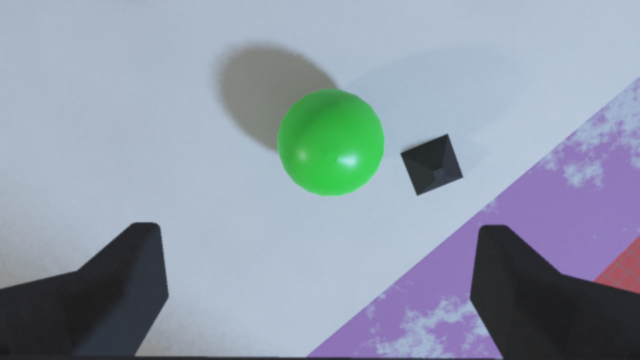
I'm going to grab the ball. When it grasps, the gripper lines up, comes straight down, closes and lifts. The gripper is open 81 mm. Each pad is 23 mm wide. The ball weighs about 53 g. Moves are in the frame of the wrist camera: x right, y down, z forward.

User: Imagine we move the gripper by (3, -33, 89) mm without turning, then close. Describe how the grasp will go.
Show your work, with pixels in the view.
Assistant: Open fingertips: (240, 156) and (413, 157)
Their height above the table: 52 mm
Way in: clear.
The fingers overlap it by 3 mm from their tips.
They meet a corner or a slope.
That's too steep for friction to hold.
Answer: It slips out of the fingers as they lift.

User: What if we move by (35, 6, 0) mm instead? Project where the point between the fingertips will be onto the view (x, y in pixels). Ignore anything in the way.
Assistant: (453, 285)

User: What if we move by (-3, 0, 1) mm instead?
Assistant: (308, 263)
